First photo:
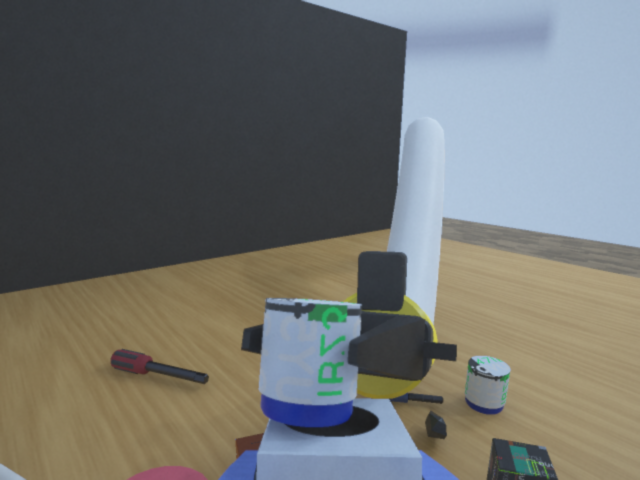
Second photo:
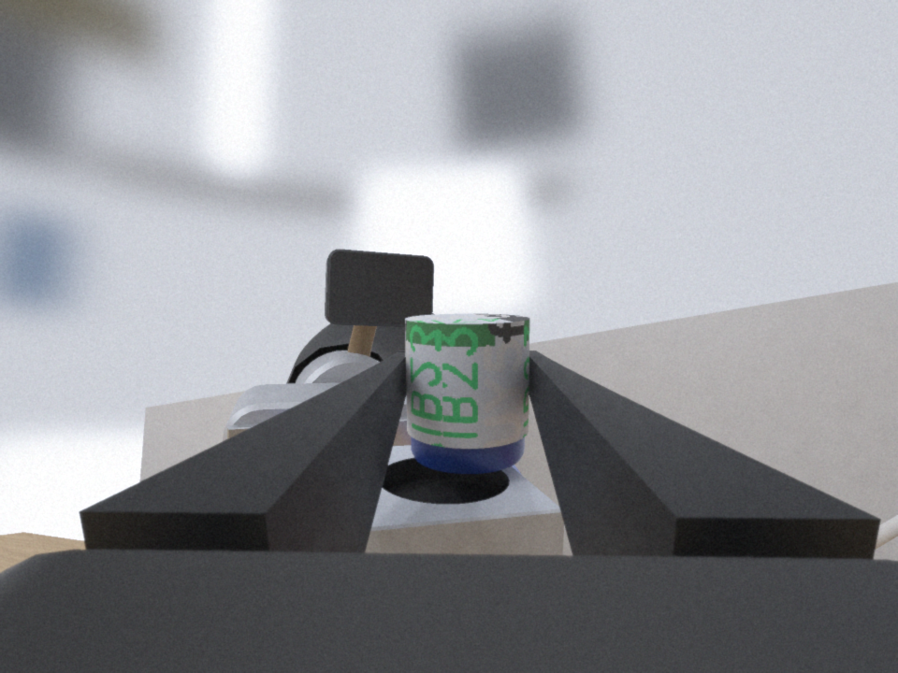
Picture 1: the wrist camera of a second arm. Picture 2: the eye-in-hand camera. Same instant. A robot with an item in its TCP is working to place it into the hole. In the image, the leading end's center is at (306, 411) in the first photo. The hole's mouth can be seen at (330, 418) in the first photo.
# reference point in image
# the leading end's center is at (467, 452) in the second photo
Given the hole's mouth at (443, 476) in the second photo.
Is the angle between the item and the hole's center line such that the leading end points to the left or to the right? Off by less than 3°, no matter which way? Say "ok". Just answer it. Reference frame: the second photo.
ok
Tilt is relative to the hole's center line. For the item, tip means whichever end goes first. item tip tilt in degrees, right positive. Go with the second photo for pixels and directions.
2
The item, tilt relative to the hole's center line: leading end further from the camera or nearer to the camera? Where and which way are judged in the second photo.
Further
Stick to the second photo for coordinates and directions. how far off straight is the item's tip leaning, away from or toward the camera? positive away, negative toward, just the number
+2°
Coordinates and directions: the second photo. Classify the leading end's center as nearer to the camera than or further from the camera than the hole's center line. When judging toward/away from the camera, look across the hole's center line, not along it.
Further
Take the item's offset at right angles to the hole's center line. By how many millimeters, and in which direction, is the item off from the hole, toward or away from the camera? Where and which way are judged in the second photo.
8.5 mm away from the camera
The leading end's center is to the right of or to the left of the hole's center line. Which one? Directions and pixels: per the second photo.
Right
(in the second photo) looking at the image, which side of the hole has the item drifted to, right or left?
right
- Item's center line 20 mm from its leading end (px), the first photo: (310, 352)
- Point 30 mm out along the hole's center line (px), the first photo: (332, 333)
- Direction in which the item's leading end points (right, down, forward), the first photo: [-0.07, 0.99, -0.08]
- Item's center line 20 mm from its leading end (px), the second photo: (467, 382)
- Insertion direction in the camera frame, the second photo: [-0.03, 1.00, 0.08]
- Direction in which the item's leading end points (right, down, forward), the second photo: [0.01, 0.99, 0.12]
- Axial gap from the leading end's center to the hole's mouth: 4.0 mm
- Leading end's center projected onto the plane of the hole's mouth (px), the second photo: (467, 466)
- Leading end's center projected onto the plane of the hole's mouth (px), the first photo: (305, 423)
